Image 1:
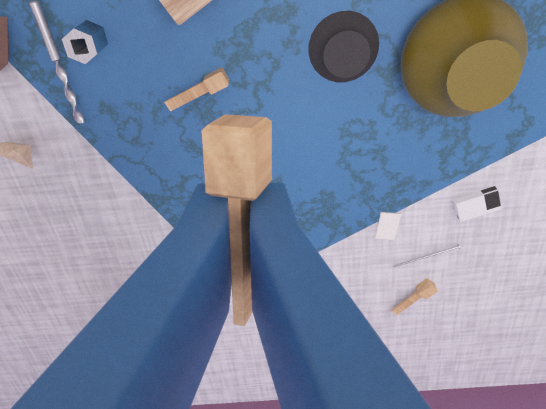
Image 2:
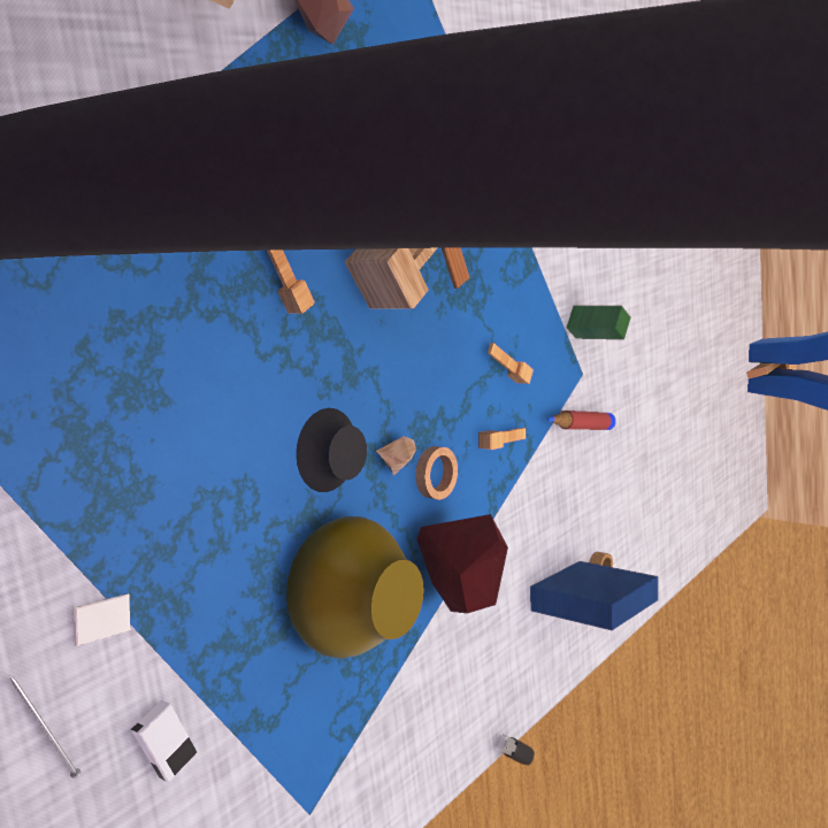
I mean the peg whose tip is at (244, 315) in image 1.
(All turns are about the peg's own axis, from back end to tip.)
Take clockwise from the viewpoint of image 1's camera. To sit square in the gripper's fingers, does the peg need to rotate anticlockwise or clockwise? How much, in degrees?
18° anticlockwise
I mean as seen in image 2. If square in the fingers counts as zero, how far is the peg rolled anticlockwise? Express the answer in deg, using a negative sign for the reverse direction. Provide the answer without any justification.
18
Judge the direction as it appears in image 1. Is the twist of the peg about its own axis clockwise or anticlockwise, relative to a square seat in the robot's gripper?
Clockwise
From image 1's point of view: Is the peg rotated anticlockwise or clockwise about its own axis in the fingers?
Clockwise
